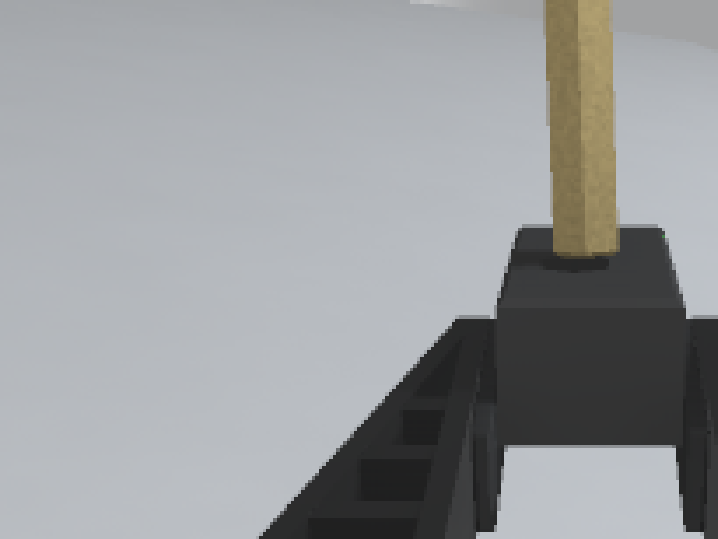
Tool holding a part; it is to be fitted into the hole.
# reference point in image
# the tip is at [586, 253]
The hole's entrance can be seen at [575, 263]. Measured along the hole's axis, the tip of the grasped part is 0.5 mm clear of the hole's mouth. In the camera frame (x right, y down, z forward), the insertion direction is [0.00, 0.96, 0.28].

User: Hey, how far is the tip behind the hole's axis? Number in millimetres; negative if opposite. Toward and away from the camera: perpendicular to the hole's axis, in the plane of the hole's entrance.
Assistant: 2.9
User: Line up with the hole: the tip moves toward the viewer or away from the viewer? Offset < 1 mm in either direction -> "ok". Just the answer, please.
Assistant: toward
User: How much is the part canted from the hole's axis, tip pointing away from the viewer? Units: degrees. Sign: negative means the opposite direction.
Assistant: -6
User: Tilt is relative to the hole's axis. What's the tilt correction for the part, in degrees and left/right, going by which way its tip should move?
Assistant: 2° left
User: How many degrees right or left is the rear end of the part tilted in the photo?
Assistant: 2° left.
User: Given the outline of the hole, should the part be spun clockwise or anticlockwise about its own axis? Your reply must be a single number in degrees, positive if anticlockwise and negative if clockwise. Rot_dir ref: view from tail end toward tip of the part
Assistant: 0
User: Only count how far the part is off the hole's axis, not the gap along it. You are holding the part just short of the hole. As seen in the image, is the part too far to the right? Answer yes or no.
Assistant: Yes
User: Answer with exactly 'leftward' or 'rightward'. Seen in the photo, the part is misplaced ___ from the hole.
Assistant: rightward
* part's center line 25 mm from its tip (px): [578, 34]
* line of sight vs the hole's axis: 77°
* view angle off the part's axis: 83°
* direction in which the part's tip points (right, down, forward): [0.03, 0.98, 0.17]
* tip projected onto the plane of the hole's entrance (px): [586, 257]
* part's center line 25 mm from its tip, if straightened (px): [586, 34]
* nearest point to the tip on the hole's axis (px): [575, 259]
